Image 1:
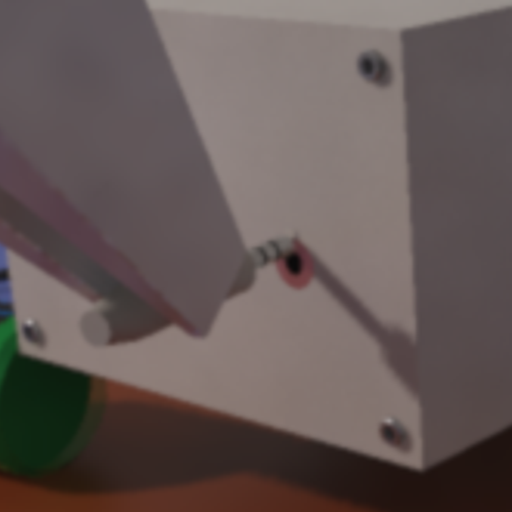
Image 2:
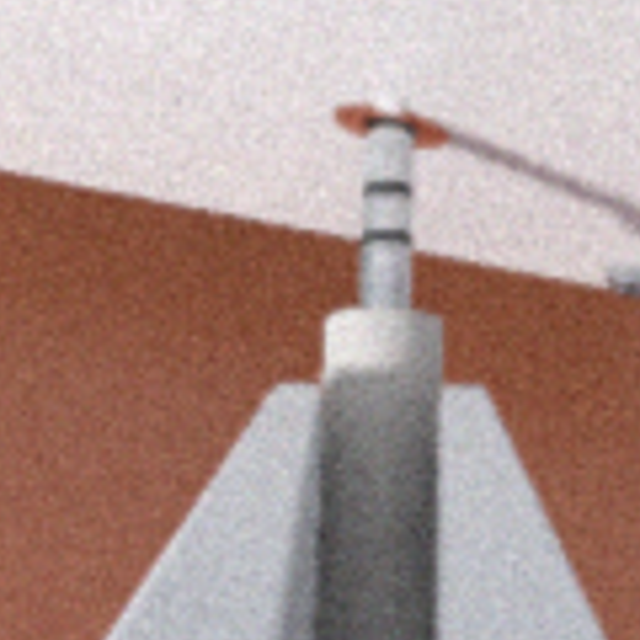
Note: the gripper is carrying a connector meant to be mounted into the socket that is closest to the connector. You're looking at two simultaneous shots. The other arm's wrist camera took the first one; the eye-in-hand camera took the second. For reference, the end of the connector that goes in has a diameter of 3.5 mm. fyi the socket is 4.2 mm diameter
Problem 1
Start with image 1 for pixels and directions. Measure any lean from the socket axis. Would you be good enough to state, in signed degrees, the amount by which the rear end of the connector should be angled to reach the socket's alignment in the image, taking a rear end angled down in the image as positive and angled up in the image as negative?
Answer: -3.3°
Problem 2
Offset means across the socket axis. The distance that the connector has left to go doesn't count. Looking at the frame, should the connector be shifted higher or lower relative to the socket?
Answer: Lower
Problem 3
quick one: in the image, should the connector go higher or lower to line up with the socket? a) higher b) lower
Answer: b
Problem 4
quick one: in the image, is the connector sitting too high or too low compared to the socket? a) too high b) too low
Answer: a
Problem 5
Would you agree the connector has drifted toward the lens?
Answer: Yes
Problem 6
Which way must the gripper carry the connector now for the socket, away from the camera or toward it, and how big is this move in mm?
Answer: Away from the camera, 1.5 mm.
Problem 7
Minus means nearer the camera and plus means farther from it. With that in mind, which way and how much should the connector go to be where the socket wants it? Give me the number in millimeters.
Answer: +1.5 mm
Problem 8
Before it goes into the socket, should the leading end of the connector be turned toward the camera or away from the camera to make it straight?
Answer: toward
